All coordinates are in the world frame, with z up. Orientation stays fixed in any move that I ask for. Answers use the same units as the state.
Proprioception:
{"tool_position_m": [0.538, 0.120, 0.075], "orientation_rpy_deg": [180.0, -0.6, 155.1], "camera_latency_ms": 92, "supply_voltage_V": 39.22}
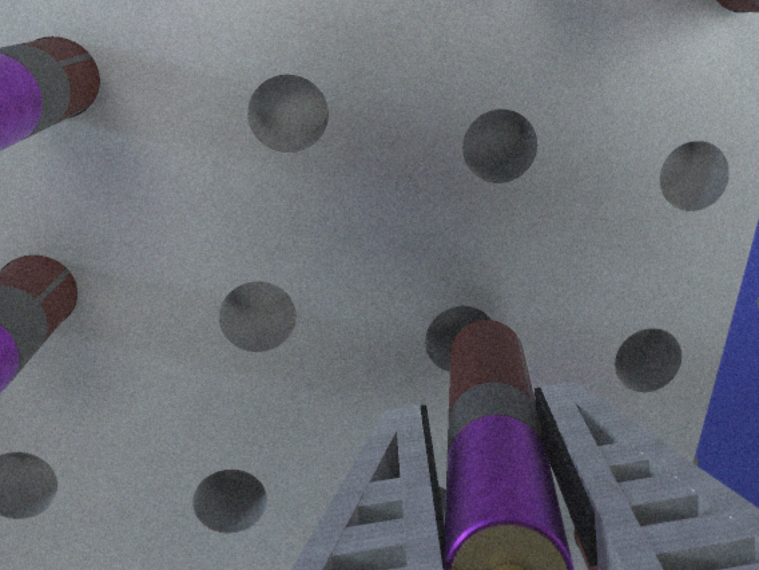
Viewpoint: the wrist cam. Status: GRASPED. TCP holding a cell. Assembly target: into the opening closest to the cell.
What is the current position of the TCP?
[0.538, 0.120, 0.075]

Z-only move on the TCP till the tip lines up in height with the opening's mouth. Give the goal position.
[0.538, 0.120, 0.070]
